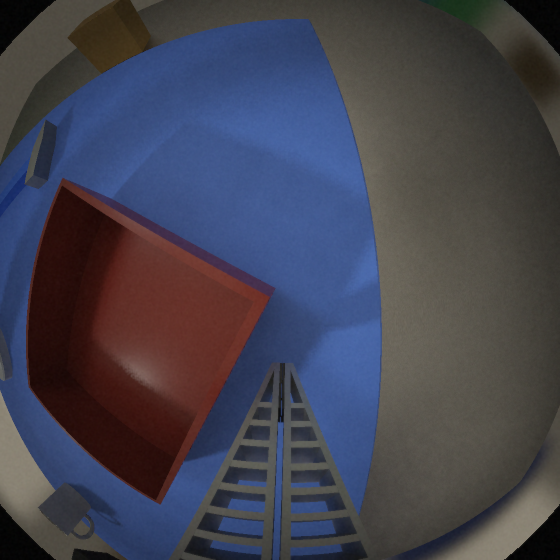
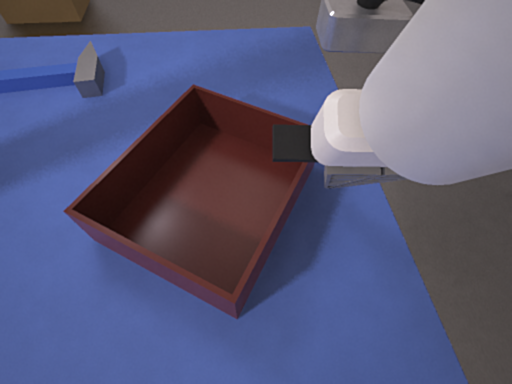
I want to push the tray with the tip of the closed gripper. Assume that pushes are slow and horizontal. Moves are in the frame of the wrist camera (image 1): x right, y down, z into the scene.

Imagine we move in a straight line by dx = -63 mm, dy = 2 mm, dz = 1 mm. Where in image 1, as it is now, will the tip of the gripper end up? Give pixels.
(163, 366)

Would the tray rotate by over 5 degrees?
No.
